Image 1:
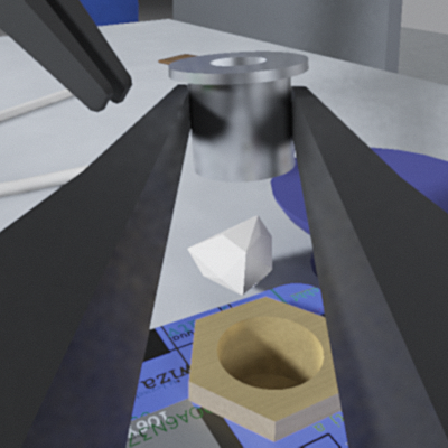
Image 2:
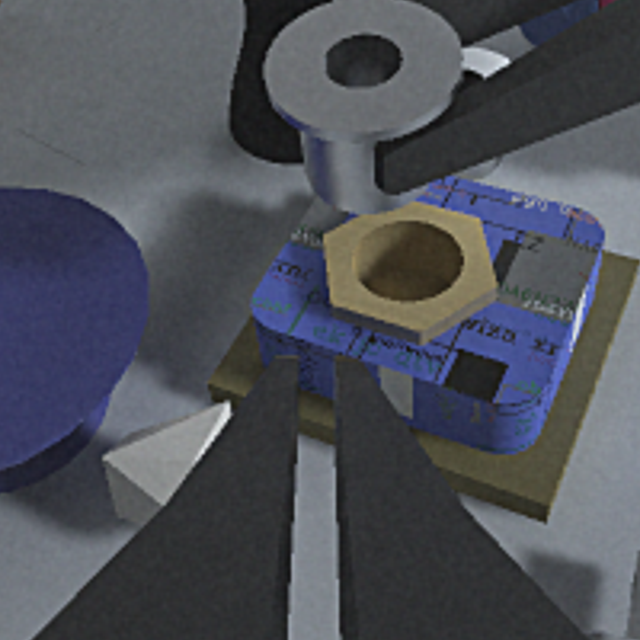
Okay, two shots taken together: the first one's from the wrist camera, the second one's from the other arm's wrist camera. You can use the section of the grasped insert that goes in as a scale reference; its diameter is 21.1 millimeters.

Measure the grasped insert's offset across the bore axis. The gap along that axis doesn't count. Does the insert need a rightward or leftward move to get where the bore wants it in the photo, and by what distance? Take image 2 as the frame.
Rightward, 6 mm
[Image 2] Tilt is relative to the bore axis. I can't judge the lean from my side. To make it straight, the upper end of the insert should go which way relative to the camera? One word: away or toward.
away
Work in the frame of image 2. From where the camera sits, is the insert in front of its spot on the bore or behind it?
in front
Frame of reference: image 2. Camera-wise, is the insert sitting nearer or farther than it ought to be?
nearer
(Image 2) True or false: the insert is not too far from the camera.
True
